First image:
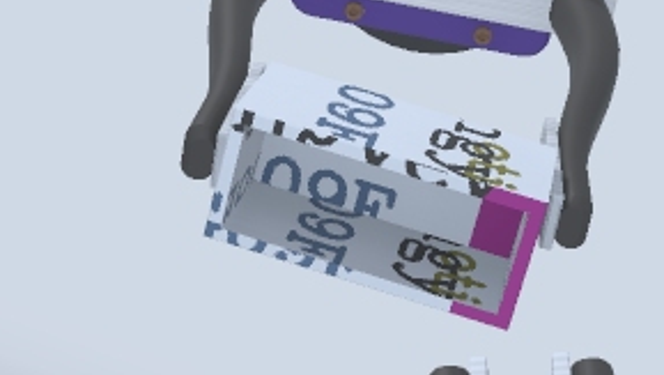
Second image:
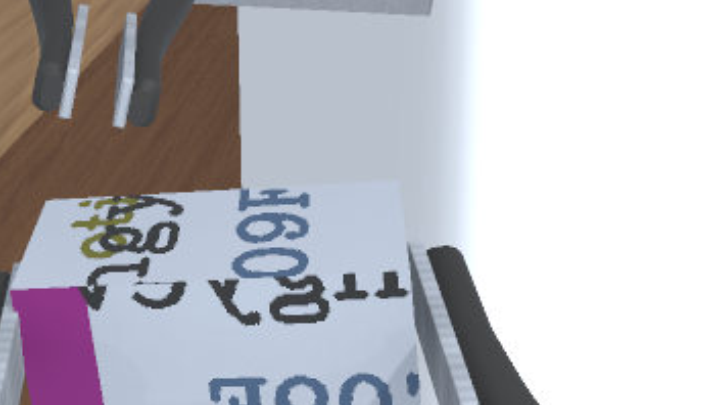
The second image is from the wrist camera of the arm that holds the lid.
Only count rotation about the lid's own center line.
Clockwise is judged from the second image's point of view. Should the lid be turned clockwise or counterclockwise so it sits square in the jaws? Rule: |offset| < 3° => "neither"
clockwise
